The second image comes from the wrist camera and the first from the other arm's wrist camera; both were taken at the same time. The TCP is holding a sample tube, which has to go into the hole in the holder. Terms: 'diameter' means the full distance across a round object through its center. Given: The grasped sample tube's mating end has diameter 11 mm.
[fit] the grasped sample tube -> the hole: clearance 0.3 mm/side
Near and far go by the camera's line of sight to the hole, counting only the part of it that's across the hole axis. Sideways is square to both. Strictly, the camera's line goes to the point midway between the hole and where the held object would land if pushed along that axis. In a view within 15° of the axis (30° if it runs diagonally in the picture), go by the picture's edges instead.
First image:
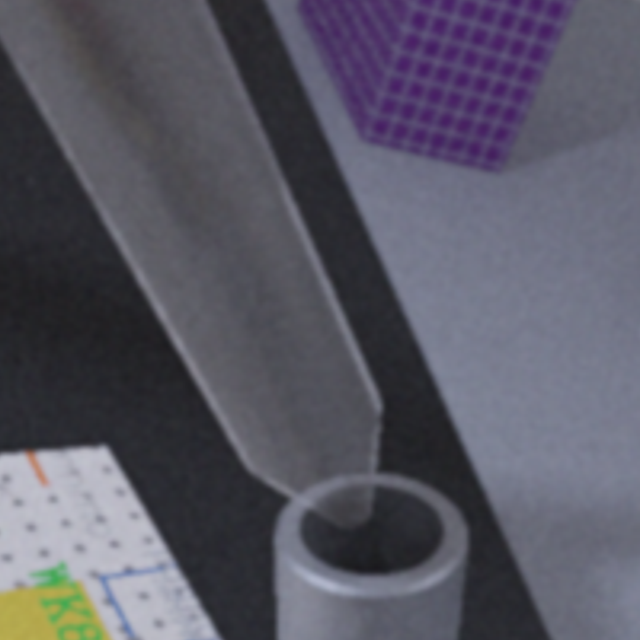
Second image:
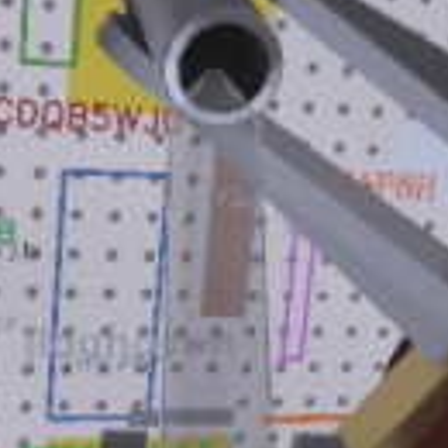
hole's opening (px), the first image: (371, 528)
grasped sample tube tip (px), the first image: (354, 515)
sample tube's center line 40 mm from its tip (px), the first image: (118, 49)
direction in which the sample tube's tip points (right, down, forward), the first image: [0.35, 0.62, 0.70]
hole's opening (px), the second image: (223, 69)
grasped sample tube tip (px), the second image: (213, 77)
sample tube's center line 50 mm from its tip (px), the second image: (216, 399)
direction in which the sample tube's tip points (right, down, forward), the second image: [0.01, -0.77, 0.64]
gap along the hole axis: 0.8 mm
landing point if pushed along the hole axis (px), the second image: (212, 74)
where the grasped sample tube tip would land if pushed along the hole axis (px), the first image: (354, 523)
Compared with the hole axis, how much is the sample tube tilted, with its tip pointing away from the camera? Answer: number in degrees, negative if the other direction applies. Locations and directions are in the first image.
7
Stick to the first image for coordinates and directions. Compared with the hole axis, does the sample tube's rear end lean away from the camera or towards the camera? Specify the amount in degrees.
towards, 7°
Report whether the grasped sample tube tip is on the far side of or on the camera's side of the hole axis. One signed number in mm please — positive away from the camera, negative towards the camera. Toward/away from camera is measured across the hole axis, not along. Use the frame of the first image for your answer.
0.6
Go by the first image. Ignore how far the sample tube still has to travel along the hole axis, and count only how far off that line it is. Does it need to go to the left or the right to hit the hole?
right
